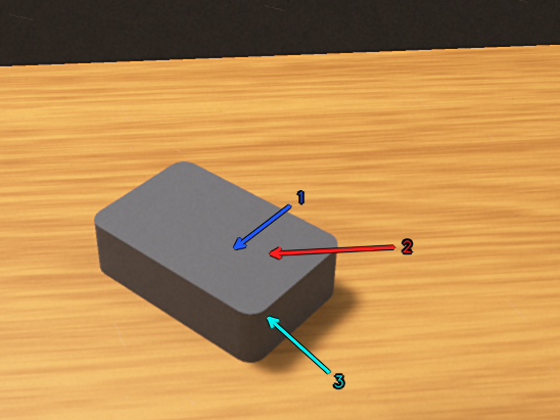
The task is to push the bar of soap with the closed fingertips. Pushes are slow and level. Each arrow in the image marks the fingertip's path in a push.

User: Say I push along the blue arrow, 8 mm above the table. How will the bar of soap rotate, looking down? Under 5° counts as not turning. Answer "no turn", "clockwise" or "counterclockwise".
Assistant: no turn
